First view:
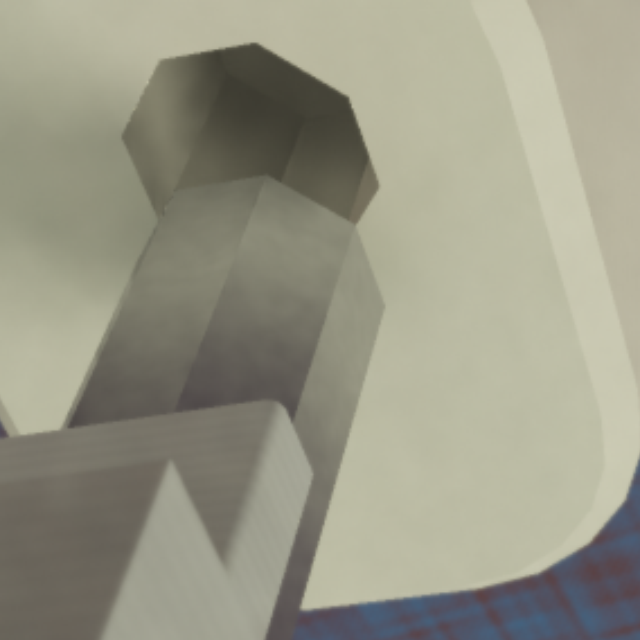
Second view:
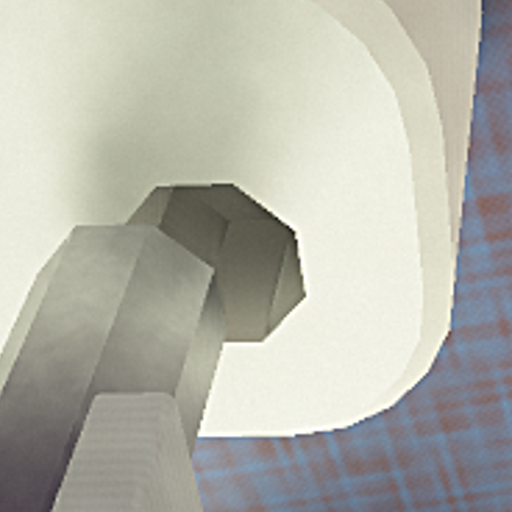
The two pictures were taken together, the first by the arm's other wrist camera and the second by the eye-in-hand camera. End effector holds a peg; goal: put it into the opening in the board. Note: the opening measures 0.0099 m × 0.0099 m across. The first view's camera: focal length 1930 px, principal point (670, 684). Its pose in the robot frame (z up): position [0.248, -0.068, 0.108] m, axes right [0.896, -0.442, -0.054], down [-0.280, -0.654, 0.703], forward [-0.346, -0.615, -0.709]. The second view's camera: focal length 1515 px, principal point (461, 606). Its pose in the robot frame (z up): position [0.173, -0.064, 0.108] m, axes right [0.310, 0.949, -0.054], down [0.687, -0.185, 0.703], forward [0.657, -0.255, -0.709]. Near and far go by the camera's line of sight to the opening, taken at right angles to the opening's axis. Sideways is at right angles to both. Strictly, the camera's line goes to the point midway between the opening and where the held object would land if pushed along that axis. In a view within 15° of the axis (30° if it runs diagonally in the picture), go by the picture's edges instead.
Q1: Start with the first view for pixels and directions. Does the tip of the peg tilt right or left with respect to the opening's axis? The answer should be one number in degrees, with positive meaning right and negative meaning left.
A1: 0.0
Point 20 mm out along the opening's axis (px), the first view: (130, 460)
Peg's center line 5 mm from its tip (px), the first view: (236, 353)
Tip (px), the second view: (133, 303)
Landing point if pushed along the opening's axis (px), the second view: (146, 267)
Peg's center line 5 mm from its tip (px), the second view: (112, 358)
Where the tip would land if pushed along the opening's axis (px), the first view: (279, 236)
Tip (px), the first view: (262, 283)
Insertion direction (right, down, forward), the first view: [0.05, -0.70, 0.71]
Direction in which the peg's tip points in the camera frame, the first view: [0.05, -0.70, 0.71]
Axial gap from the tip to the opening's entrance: 3.6 mm
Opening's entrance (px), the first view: (251, 161)
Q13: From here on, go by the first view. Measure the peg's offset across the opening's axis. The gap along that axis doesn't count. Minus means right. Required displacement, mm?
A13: 2.1 mm
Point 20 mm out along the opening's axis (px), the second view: (136, 506)
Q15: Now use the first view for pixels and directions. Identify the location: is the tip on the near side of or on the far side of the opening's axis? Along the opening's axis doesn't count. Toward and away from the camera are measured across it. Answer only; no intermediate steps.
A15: Far side
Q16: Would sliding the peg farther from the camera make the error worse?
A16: Yes
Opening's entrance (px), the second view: (211, 267)
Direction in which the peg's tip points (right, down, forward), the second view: [0.05, -0.70, 0.71]
